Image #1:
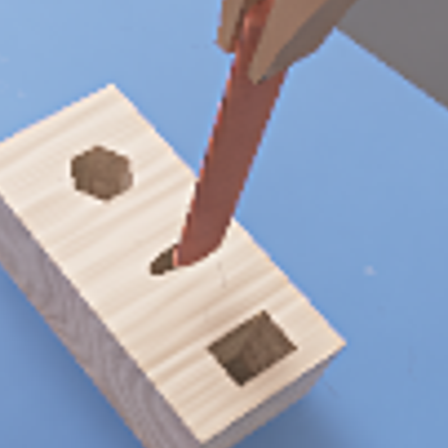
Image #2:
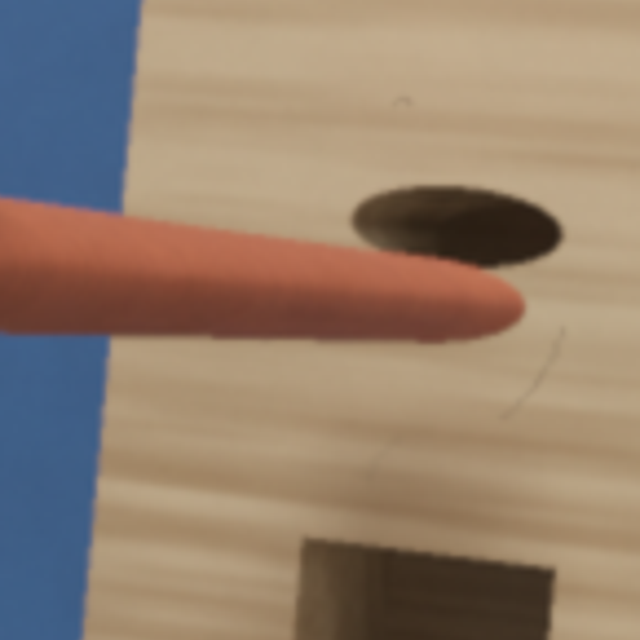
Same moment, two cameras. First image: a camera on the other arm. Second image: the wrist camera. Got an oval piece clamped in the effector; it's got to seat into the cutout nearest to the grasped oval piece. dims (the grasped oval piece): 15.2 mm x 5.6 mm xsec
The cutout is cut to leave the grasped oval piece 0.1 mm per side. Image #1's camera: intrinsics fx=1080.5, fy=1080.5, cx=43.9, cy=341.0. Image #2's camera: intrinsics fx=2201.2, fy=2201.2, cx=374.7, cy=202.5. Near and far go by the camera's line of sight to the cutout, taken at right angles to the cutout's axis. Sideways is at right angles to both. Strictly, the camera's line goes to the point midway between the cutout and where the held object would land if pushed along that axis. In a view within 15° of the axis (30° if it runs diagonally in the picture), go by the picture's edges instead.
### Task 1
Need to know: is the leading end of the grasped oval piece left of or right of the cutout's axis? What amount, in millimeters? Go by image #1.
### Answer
Right, 4.7 mm
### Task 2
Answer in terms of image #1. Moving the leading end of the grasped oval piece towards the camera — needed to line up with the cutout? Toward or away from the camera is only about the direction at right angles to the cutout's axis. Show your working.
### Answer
Image #1: tip at [198, 250], cutout at [174, 257]
Image #2: tip at [418, 300], cutout at [455, 226]
Let g be the gap along the axis, d the offset away from image #1's camera, and s the offset to the right in image #1
s ≈ 4.7 mm
In image #1 it looks 3.4 mm out along the axis: 0.55 g + 0.84 d - 0.01 s = 3.4
In image #2 it looks 1.4 mm out along the axis: 0.24 g - 0.76 d - 0.6 s = 1.4
Solving: g = 9.9 mm, d = -2.4 mm
Answer: No
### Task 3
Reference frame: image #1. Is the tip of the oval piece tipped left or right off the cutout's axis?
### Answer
Right
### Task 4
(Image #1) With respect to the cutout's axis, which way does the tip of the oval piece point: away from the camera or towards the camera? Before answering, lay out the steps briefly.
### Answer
If it were straight, the oval piece would be seen about 34° from end-on
It's seen about 31° from end-on
Its tail end leans 34 - 31 = 3° towards the camera, so its tip points away from the camera
Answer: Away
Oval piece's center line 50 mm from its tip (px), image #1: [242, 120]
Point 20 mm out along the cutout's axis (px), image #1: [192, 211]
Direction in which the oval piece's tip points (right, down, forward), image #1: [-0.04, 0.42, 0.91]
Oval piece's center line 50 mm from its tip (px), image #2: [67, 271]
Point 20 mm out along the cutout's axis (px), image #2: [379, 211]
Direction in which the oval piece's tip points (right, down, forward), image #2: [0.33, 0.07, 0.94]
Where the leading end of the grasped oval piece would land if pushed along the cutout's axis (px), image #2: [454, 302]
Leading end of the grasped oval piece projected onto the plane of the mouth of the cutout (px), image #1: [189, 272]
